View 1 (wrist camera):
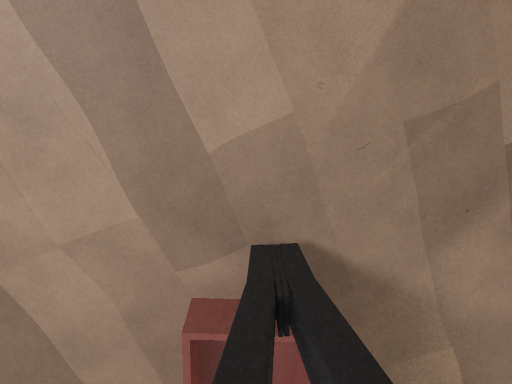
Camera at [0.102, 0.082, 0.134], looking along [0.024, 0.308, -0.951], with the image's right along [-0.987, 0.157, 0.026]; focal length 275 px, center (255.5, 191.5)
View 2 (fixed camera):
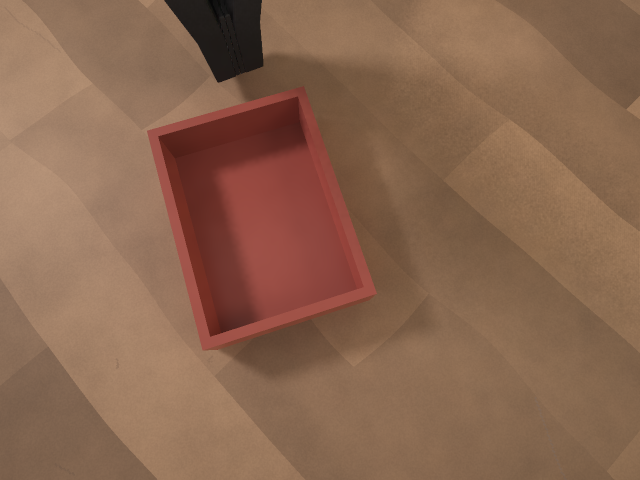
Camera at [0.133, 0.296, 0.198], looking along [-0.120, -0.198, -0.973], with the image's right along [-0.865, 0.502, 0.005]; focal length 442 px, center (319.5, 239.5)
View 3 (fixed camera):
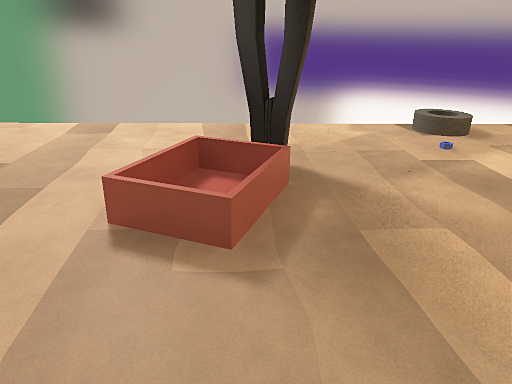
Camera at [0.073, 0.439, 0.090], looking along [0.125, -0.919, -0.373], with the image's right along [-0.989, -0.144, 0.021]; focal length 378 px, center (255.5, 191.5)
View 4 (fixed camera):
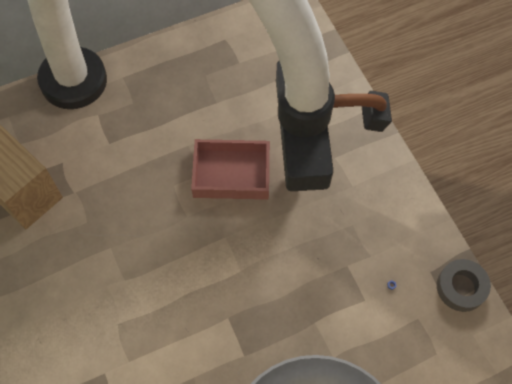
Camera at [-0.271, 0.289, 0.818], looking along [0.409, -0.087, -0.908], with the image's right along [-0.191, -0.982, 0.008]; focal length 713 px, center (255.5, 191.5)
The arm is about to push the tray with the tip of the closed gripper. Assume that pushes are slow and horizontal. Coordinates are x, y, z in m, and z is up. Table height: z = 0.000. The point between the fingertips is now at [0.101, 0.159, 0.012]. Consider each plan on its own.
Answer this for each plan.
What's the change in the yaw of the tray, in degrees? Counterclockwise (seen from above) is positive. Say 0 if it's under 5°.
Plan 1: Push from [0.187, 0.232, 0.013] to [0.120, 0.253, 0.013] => 23
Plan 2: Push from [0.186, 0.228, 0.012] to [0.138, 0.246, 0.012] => 12
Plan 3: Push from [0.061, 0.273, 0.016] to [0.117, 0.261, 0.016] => -19
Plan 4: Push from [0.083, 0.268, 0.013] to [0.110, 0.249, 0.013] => 0
